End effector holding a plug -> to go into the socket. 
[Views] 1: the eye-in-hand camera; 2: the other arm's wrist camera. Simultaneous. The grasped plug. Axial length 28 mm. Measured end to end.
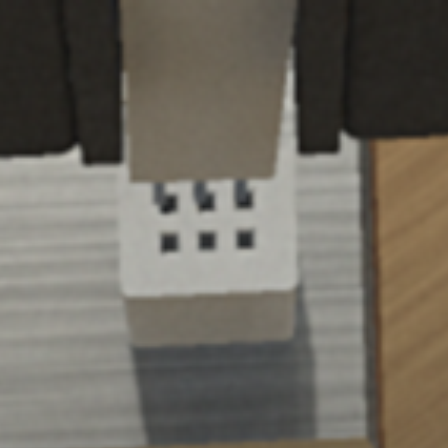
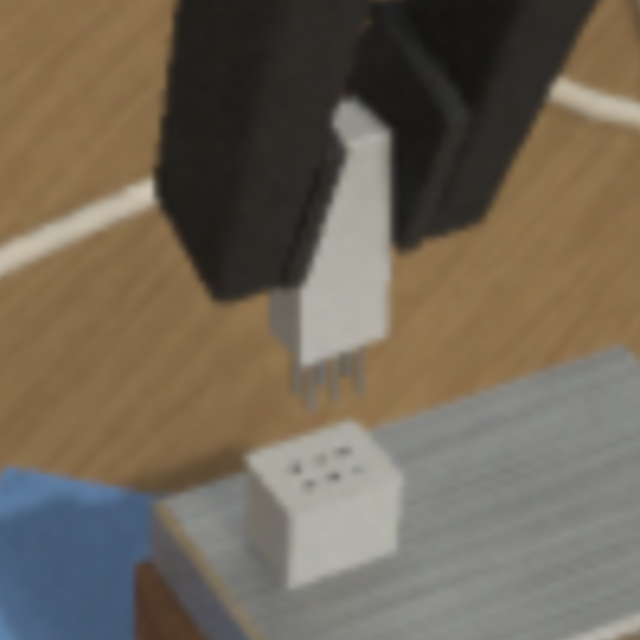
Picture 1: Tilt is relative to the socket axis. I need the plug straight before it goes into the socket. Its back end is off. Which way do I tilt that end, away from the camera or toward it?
Away from the camera.
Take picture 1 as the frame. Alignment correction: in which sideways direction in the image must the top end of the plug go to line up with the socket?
Left
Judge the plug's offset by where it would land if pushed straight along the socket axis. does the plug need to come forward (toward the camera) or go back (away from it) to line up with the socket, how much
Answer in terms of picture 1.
back, 1 mm
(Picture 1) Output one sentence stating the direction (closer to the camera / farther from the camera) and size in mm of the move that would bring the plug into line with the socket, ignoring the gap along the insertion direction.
Move it 1 mm farther from the camera.
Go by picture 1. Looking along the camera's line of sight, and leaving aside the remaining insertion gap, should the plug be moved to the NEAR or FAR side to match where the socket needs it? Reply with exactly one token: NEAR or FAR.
FAR
